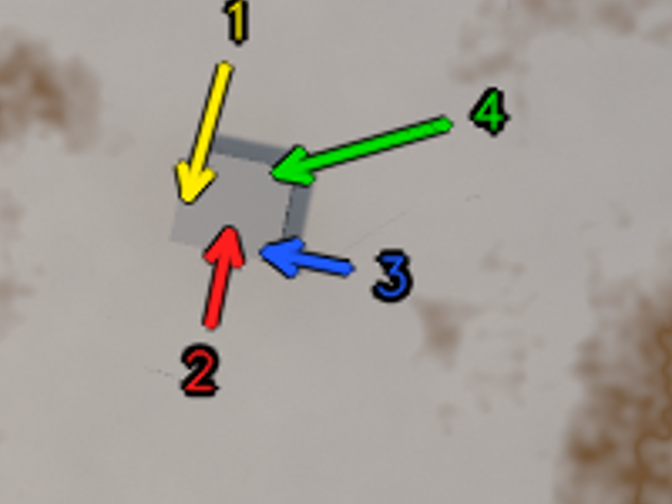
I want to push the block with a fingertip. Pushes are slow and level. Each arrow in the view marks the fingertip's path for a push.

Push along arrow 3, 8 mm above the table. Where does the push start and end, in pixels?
From (346, 268) to (268, 252)

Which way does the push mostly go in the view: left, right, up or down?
left

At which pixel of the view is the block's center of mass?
(235, 204)

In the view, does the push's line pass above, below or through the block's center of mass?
Below it

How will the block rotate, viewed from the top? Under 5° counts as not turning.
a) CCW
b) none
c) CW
c
